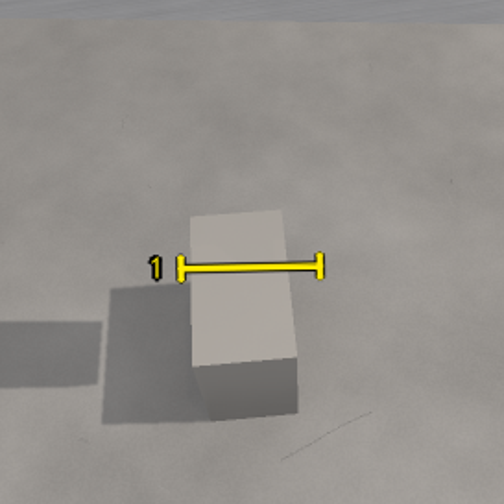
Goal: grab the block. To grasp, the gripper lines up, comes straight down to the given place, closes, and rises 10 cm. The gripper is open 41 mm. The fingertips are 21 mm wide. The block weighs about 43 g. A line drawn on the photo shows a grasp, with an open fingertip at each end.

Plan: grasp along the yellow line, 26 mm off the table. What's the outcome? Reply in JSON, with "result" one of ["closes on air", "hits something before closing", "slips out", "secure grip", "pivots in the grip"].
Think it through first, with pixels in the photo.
Open fingertips: (181, 268) and (319, 266)
Way in: clear.
The fingers overlap it by 12 mm from their tips.
Width at the pads: 26 mm
Once gripped, the pads press on it head-on.
Weight: about 43 g
Center of mass: (245, 317), 14 mm horizontally from the middle of where it's gripped
The pads can hold that.
Answer: {"result": "secure grip"}
